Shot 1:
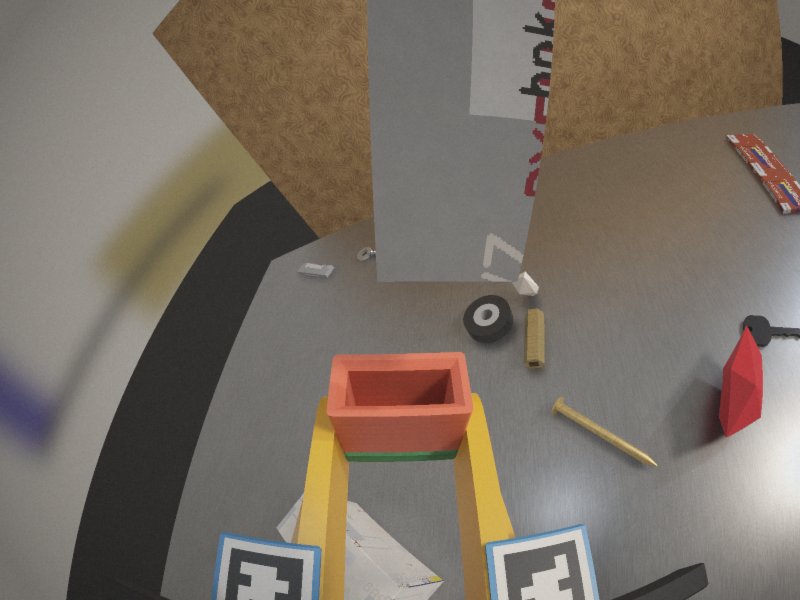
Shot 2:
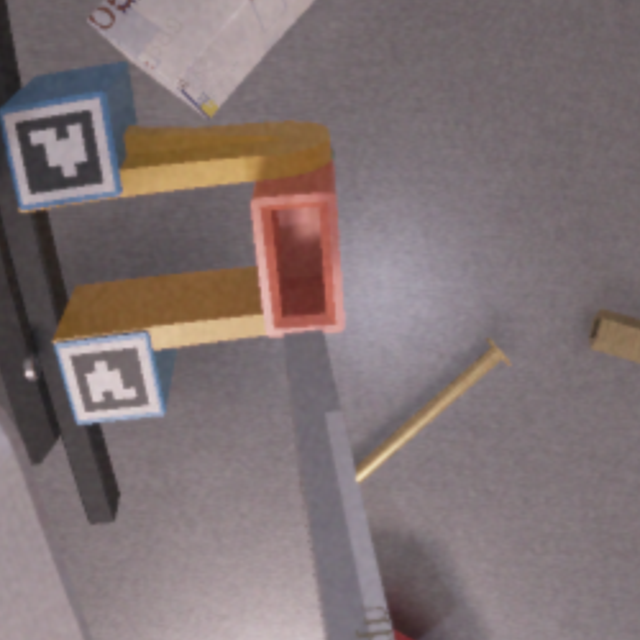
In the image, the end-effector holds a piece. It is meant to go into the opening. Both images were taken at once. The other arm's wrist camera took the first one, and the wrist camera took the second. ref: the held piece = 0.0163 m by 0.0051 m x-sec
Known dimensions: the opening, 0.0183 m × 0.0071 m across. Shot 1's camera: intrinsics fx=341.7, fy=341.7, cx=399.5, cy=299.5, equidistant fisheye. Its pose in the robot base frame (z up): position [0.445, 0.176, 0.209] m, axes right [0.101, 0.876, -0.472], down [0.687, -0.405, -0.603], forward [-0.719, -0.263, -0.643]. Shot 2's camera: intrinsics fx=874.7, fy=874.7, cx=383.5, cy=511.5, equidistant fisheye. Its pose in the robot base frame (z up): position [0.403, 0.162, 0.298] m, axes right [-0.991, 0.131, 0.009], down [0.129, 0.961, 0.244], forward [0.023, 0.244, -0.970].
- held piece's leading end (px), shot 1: (446, 273)
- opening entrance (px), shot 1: (399, 383)
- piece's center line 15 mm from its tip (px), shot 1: (455, 150)
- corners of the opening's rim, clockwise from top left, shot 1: (346, 366), (451, 364), (455, 399), (343, 401)
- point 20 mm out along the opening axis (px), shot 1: (397, 295)
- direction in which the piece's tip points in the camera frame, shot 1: [0.01, 0.79, 0.62]
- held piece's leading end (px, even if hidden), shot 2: (306, 381)
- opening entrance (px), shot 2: (299, 267)
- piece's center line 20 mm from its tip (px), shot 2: (323, 475)
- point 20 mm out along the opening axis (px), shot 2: (297, 332)
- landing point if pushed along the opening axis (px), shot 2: (307, 301)
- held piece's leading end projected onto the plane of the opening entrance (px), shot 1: (434, 378)
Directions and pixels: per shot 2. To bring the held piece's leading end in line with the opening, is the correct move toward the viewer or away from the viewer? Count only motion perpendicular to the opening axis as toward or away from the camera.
toward
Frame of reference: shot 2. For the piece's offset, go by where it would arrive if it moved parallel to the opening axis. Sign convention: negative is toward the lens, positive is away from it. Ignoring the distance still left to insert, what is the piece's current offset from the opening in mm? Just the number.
5.9
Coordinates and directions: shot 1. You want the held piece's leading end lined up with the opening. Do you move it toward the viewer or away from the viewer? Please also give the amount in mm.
1.3 mm toward
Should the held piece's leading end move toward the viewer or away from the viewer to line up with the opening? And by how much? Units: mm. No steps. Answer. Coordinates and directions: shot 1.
1.3 mm toward
